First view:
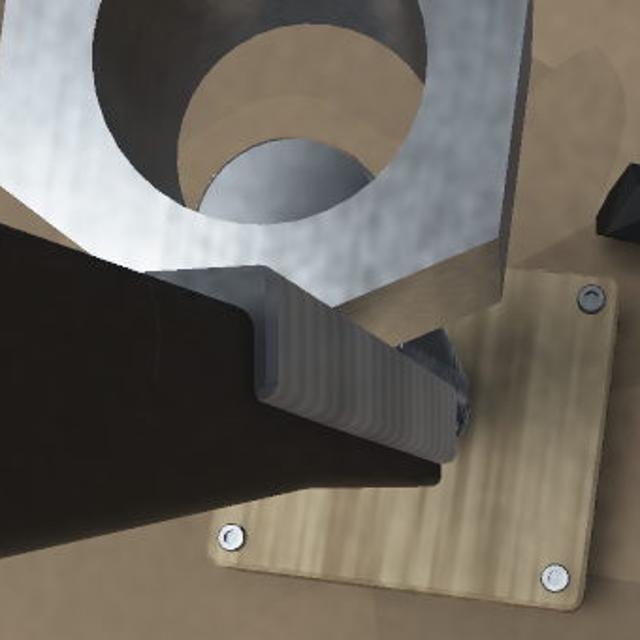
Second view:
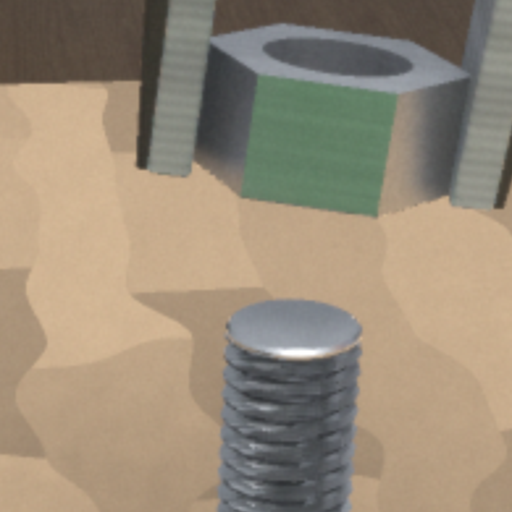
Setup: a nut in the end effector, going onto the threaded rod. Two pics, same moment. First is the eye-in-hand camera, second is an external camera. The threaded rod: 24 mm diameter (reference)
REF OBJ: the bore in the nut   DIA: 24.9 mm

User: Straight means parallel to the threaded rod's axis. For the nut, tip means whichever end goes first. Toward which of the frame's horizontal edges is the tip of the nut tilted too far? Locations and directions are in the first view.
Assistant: Toward the top edge

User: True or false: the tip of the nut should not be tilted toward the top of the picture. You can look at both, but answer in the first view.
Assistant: True

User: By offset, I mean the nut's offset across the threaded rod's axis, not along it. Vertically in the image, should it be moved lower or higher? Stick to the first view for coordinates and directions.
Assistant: Higher

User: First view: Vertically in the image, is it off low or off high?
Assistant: Low

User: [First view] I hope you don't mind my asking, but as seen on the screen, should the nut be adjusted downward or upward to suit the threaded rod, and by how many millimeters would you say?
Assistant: Upward, 3 mm

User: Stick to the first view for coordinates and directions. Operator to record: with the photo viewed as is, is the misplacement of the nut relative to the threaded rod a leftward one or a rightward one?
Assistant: Rightward

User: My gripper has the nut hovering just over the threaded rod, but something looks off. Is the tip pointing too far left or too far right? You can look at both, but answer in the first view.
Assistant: Too far left.
